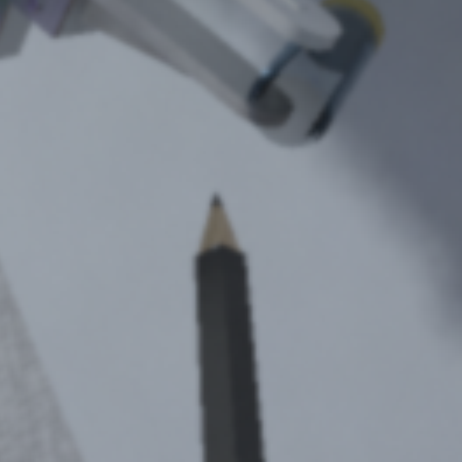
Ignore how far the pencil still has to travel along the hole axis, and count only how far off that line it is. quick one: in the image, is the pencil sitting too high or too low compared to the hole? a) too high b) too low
b

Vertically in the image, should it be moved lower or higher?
Higher

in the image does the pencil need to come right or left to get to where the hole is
right

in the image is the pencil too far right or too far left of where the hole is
too far left

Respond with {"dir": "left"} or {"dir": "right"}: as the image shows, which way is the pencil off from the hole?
{"dir": "left"}

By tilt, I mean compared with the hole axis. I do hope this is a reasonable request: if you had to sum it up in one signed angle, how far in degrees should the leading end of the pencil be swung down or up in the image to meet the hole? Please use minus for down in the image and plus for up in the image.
-8°

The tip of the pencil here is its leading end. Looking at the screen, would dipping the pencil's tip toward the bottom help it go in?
Yes

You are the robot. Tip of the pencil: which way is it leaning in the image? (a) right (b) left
b

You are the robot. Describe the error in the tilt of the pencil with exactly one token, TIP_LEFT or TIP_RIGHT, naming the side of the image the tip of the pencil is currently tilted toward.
TIP_LEFT

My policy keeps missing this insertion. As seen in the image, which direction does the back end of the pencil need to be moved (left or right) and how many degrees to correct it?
Left, 19 degrees
